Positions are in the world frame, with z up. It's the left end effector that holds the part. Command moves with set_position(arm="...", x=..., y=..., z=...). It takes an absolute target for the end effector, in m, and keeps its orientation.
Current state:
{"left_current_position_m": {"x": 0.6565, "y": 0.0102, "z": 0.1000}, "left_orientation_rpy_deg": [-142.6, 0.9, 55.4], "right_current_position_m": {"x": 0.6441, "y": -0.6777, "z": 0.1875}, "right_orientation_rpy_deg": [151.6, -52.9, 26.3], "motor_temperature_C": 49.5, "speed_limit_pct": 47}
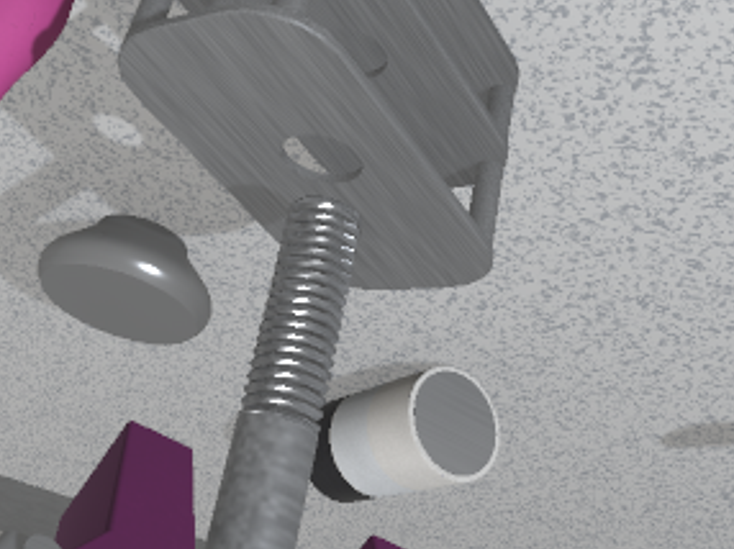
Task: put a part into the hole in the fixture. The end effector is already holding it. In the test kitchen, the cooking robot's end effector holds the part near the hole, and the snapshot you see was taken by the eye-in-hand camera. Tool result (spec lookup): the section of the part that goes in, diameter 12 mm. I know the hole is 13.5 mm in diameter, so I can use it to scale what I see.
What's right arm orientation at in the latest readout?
[151.6, -52.9, 26.3]
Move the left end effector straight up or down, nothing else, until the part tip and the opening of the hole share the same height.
set_position(arm="left", x=0.6565, y=0.0102, z=0.0910)
